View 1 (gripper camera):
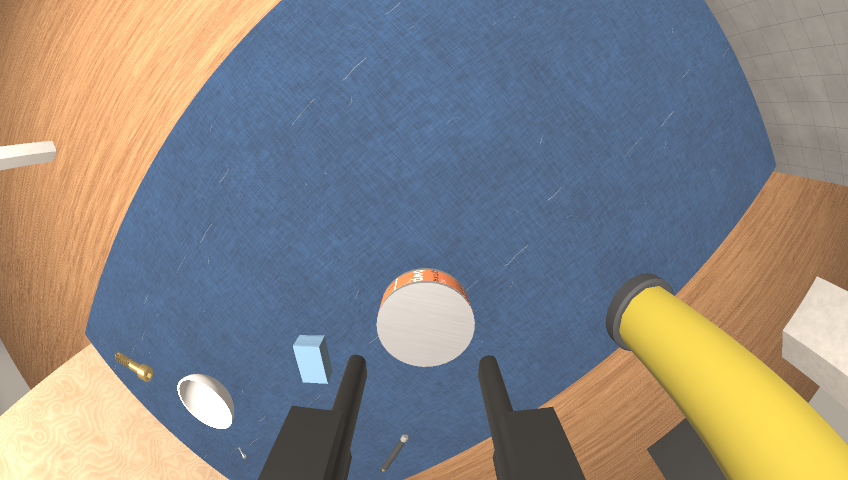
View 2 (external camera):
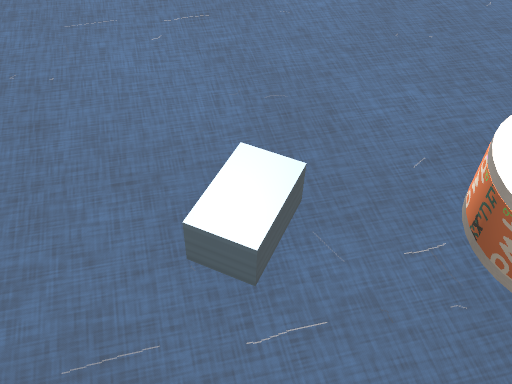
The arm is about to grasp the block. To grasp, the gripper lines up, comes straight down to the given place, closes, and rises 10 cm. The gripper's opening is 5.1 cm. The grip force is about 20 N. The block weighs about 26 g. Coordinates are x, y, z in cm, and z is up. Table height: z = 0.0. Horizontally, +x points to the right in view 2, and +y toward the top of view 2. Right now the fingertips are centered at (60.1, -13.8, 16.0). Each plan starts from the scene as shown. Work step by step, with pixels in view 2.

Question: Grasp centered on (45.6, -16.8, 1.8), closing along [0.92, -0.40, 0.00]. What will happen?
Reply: Open fingertips: (205, 150) and (323, 189)
Their height above the table: 1.8 cm
Way in: clear.
The fingers overlap it by 0.3 cm from their tips.
Width at the pads: 2.8 cm
Once gripped, the pads press on it head-on.
Weight: about 26 g
Center of mass: (247, 210), 1.7 cm horizontally from the middle of where it's gripped
The pads can hold that.
Answer: It's held firmly, and lifts cleanly.

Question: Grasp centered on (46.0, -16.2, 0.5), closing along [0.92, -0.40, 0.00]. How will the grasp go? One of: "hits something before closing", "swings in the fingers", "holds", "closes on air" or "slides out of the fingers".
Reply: Open fingertips: (217, 164) and (329, 200)
Their height above the table: 0.5 cm
Way in: clear.
The fingers overlap it by 1.6 cm from their tips.
Width at the pads: 2.8 cm
Once gripped, the pads press on it head-on.
Weight: about 26 g
Center of mass: (247, 210), 2.2 cm horizontally from the middle of where it's gripped
The pads can hold that.
Answer: holds

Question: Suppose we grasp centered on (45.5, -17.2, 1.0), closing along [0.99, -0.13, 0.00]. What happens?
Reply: Open fingertips: (199, 183) and (324, 197)
Their height above the table: 1.0 cm
Way in: clear.
The fingers overlap it by 1.2 cm from their tips.
Width at the pads: 3.1 cm
Once gripped, the pads press on it about 10° from head-on.
Weight: about 26 g
Center of mass: (247, 210), 1.3 cm horizontally from the middle of where it's gripped
The pads can hold that.
Answer: It's held firmly, and lifts cleanly.

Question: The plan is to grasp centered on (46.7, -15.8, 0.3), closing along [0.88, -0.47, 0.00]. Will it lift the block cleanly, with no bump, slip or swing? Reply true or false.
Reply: Open fingertips: (236, 160) and (342, 202)
Their height above the table: 0.3 cm
Way in: clear.
The fingers overlap it by 1.9 cm from their tips.
They only catch its edge, so the first finger pushes it aside.
Answer: false

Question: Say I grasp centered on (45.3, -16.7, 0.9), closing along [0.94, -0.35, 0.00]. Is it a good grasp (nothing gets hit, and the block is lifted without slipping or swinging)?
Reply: Open fingertips: (199, 167) and (316, 200)
Their height above the table: 0.9 cm
Way in: clear.
The fingers overlap it by 1.3 cm from their tips.
Width at the pads: 2.8 cm
Once gripped, the pads press on it head-on.
Weight: about 26 g
Center of mass: (247, 210), 1.9 cm horizontally from the middle of where it's gripped
The pads can hold that.
Answer: Yes.

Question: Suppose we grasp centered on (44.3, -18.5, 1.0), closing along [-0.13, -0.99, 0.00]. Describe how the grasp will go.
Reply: Open fingertips: (217, 269) and (238, 169)
Their height above the table: 1.0 cm
Way in: a finger hits the block at (248, 149).
Answer: A finger hits the block on the way in.
